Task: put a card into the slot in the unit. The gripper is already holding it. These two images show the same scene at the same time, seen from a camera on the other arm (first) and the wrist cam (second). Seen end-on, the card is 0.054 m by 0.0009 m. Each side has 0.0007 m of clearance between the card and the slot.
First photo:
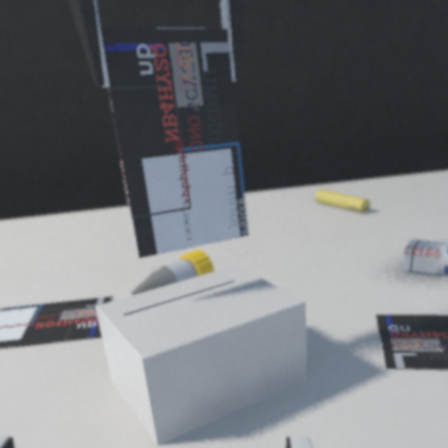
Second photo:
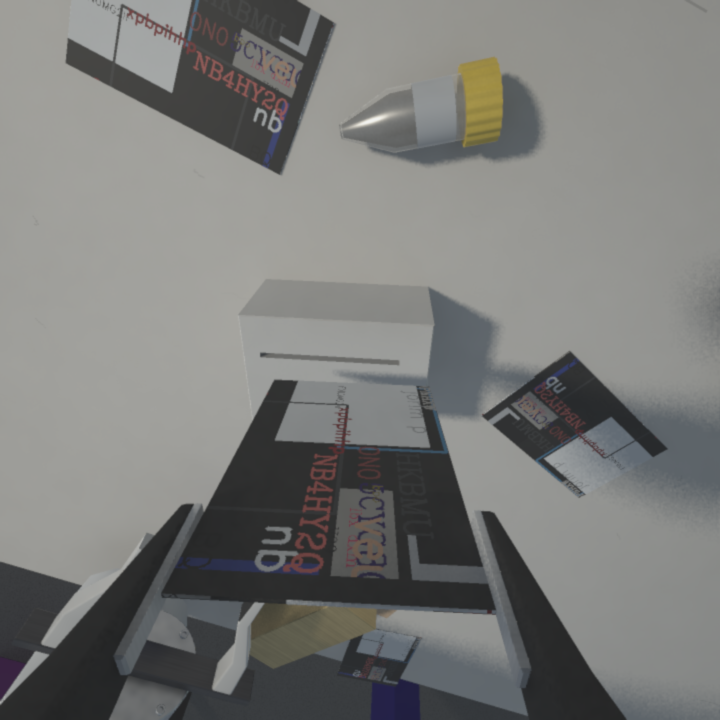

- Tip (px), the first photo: (196, 246)
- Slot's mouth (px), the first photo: (182, 297)
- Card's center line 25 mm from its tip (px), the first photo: (188, 188)
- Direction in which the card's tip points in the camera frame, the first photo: [0.11, 0.94, 0.31]
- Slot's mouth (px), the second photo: (329, 358)
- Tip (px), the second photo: (351, 383)
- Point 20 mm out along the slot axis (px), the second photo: (321, 387)
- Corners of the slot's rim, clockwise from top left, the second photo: (259, 352), (399, 360), (399, 365), (260, 357)
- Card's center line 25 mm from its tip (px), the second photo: (347, 418)
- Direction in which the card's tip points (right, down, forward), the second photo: [0.03, -0.36, 0.93]
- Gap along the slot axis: 20.5 mm
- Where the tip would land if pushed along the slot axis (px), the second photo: (356, 354)
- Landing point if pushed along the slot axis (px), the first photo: (201, 288)
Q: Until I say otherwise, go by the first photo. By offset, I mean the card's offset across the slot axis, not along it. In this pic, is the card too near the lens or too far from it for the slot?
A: Too far
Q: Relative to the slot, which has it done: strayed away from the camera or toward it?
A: away
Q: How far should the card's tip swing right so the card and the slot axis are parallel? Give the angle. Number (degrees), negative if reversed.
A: -1
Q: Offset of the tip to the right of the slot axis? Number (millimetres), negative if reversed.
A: +8.8
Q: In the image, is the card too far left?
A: No
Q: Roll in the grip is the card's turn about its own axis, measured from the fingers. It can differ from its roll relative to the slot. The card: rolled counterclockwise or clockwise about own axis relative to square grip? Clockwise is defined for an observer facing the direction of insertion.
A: Clockwise
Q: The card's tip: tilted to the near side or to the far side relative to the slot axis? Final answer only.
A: Near side
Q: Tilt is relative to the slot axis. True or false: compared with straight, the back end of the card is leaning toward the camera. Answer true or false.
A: false
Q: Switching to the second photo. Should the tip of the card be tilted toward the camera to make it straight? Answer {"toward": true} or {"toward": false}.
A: {"toward": true}
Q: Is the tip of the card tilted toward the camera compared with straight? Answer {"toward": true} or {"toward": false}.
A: {"toward": false}
